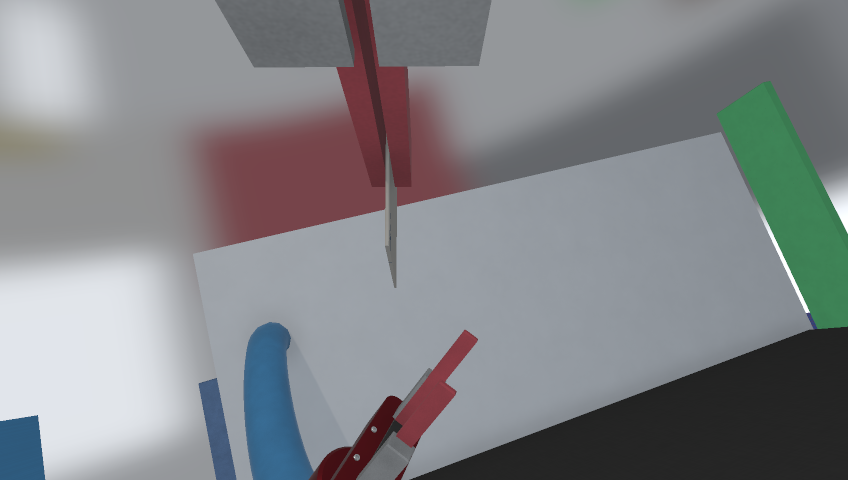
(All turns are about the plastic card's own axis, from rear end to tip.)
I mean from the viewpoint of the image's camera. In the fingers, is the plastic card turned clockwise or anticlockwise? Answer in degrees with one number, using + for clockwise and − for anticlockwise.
0.0
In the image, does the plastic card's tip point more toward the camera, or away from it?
Away
